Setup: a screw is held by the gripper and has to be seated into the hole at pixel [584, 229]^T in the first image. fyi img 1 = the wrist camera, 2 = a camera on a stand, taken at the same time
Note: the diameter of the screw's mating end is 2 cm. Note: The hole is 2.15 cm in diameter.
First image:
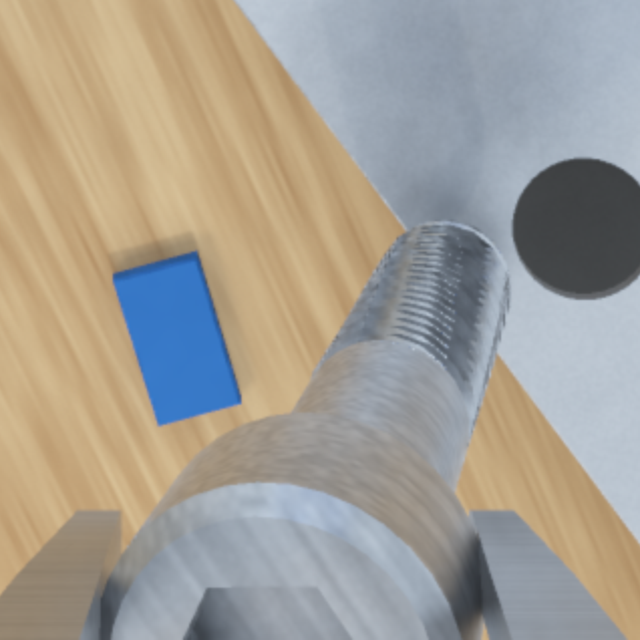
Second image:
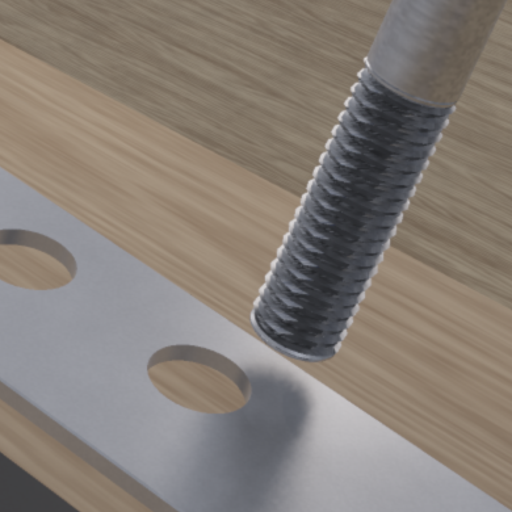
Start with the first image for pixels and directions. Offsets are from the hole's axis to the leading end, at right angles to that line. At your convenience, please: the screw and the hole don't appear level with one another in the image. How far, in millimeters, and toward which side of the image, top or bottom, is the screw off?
Toward the bottom, 7.2 mm

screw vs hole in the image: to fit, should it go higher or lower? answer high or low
high

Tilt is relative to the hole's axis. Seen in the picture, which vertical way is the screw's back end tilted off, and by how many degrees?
Down, 2°

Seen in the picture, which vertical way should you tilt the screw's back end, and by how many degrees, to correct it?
Up, 2°

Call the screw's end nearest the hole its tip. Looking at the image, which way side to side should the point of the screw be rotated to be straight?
Left

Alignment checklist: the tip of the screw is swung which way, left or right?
right

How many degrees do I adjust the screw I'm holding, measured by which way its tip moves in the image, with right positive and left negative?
-6°

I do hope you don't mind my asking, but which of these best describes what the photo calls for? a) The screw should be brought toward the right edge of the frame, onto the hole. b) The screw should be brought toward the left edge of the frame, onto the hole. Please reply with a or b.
a

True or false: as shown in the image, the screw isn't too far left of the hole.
False

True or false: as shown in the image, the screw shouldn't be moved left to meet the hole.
True
